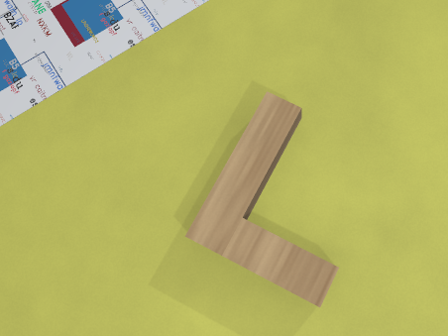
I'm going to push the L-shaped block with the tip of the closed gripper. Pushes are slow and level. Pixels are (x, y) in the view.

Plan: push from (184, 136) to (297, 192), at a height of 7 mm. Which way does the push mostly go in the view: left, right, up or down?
right

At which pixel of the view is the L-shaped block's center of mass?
(259, 206)

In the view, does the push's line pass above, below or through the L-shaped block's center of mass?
Above it

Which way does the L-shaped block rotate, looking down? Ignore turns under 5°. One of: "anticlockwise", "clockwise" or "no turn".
clockwise
